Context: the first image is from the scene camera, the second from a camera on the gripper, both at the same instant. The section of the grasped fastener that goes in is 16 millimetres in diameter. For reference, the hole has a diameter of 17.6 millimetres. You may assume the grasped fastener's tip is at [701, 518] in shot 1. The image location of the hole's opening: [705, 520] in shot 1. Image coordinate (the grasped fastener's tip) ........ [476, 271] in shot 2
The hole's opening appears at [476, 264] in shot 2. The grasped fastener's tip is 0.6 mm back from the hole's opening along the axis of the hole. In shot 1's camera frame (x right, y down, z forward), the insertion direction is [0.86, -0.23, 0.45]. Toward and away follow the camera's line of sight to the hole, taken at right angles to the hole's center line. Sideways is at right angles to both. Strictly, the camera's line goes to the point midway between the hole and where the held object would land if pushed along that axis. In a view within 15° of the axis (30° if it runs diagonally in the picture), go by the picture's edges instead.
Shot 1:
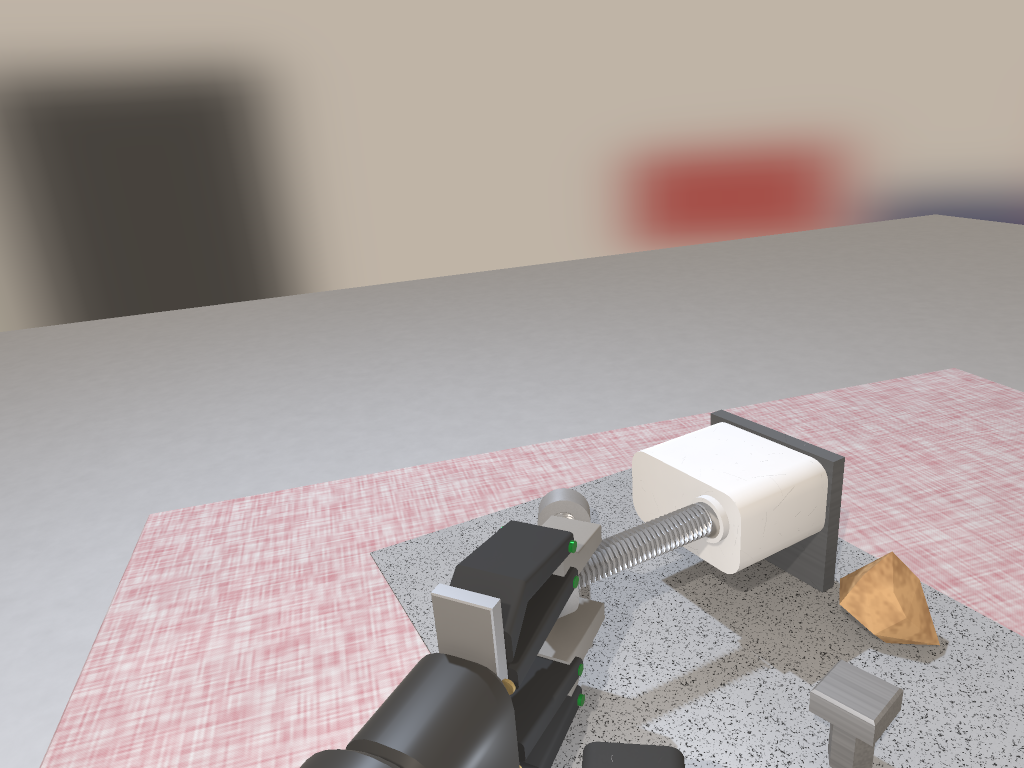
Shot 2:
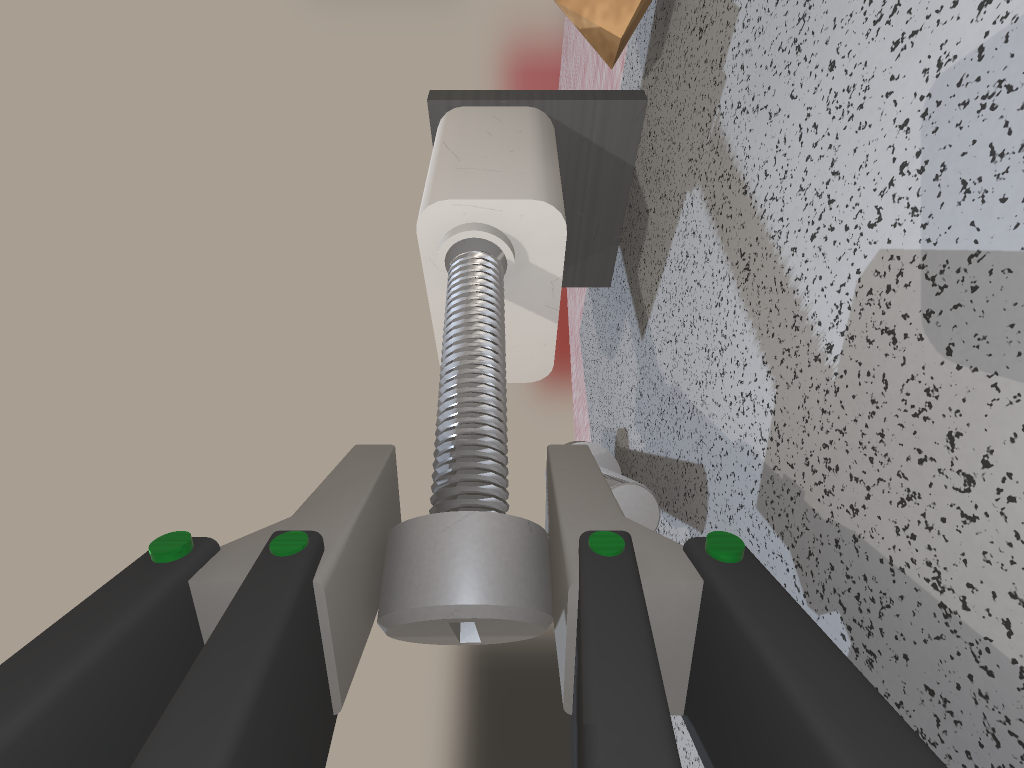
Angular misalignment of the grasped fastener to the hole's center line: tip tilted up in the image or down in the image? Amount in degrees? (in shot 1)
down, 1°

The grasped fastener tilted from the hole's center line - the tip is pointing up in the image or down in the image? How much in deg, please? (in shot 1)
down, 1°

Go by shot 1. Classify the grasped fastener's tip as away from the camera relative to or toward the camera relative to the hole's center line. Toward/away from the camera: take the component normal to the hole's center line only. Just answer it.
away

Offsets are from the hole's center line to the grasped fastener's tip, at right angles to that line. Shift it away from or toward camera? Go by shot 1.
Toward

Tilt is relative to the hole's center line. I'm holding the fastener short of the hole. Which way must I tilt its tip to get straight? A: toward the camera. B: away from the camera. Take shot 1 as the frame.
B
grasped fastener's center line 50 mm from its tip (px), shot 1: [611, 555]
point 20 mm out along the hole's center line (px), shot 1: [672, 534]
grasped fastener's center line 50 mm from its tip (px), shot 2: [471, 422]
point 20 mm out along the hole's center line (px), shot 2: [472, 313]
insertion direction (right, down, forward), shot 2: [0.00, -0.78, 0.63]
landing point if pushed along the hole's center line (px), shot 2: [476, 269]
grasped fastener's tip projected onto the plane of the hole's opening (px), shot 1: [702, 518]
